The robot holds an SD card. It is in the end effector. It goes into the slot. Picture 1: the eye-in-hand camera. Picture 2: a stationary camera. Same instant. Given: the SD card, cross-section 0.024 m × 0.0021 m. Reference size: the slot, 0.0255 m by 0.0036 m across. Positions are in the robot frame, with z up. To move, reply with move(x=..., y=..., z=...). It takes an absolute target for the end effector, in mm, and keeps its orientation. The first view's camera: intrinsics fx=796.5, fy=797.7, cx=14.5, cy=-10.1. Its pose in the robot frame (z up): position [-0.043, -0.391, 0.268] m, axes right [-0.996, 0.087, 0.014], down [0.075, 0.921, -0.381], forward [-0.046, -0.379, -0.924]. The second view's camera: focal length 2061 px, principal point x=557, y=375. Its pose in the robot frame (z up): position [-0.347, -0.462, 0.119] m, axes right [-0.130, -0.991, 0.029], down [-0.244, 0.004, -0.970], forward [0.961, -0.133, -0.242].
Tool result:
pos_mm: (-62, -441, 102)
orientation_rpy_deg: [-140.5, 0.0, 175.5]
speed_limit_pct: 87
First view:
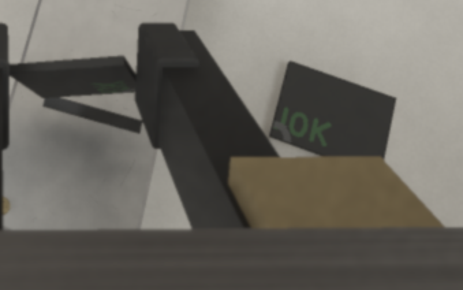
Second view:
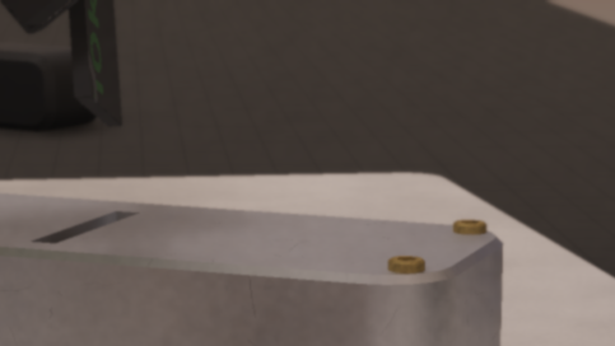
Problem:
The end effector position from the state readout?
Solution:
(-62, -441, 102)
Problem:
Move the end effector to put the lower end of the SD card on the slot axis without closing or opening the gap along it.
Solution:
move(x=-64, y=-439, z=102)
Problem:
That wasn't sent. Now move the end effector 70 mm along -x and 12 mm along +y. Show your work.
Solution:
Now at (-62, -441, 102)
Move by (-70, 12, 0)
x: -62 - 70 = -132
y: -441 + 12 = -429
z: 102 + 0 = 102
So: move(x=-132, y=-429, z=102)
